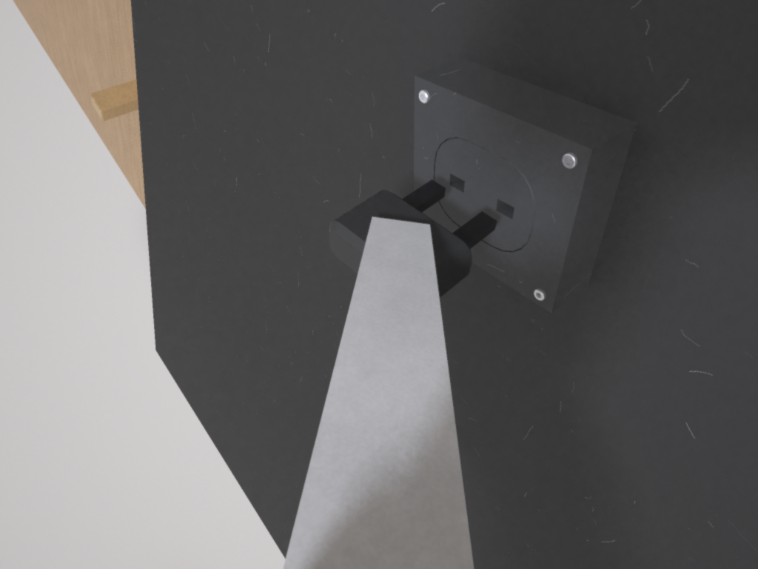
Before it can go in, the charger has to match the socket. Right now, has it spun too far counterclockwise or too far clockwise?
clockwise
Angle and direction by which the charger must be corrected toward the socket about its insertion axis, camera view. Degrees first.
7° counterclockwise
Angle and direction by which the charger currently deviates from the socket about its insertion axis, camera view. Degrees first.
7° clockwise
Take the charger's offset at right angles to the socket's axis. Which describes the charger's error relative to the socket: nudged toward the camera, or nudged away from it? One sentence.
It's nudged toward the camera.
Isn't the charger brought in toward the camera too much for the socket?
Yes
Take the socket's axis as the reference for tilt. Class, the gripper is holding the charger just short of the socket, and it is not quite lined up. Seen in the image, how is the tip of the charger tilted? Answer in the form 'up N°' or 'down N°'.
up 4°
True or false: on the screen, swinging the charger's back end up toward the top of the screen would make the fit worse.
False
